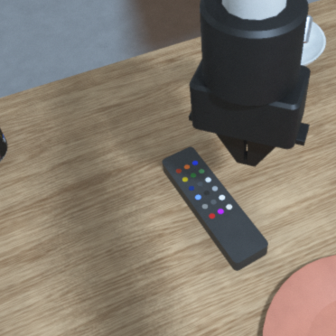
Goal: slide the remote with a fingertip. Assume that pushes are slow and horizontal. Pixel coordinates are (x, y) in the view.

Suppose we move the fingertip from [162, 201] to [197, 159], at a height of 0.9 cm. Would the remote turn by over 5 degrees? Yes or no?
Yes
